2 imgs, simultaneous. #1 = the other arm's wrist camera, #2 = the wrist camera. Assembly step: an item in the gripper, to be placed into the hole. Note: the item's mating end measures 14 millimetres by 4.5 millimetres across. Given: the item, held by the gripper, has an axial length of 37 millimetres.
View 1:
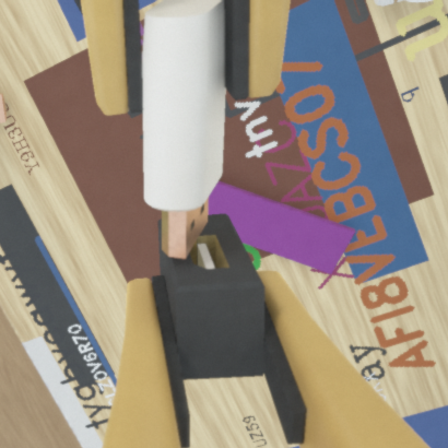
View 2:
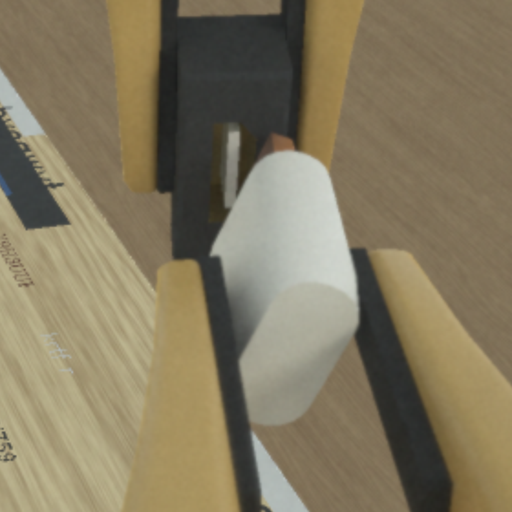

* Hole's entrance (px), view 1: [205, 251]
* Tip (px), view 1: [183, 238]
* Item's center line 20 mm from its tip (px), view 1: [185, 122]
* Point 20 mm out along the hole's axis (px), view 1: [203, 132]
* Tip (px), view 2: [263, 185]
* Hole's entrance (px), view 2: [232, 173]
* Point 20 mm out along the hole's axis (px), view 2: [245, 269]
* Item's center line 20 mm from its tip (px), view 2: [276, 267]
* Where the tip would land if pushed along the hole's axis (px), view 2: [261, 175]
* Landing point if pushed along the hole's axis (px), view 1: [183, 252]
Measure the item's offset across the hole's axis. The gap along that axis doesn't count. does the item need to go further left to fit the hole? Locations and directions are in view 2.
yes
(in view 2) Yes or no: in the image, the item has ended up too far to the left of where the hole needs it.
No
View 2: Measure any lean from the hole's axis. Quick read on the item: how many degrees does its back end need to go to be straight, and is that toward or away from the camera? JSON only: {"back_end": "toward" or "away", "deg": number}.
{"back_end": "away", "deg": 7}
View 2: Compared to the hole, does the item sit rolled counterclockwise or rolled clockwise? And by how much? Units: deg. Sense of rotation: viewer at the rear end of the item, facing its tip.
22° clockwise
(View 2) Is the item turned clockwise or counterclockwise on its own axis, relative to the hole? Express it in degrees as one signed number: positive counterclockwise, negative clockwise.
-22
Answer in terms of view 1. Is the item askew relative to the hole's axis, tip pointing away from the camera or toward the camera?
Away
